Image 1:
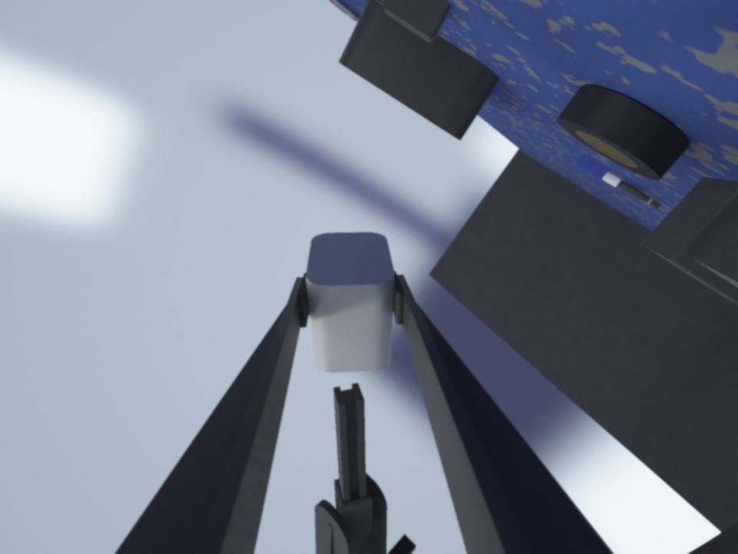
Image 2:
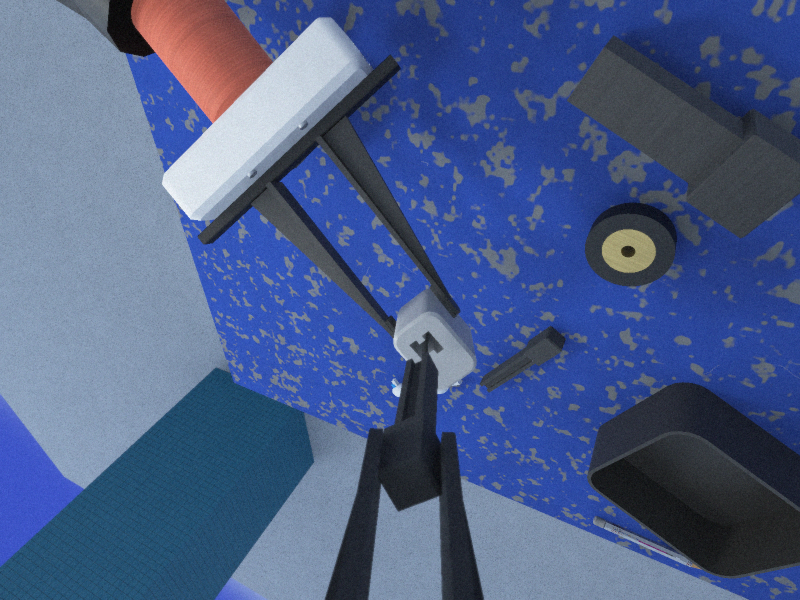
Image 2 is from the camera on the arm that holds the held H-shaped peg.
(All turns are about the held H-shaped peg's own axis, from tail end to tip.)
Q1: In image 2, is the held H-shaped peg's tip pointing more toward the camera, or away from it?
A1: Away
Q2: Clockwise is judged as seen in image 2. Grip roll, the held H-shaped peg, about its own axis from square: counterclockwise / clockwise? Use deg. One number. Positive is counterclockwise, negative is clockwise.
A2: 29.2
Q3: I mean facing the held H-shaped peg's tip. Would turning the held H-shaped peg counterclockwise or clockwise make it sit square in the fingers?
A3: Counterclockwise
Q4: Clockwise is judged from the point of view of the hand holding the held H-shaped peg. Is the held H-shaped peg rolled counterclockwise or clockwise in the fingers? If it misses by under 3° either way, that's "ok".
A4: Counterclockwise
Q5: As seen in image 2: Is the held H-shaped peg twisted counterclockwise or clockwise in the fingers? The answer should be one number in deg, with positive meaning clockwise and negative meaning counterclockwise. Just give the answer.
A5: -29.2
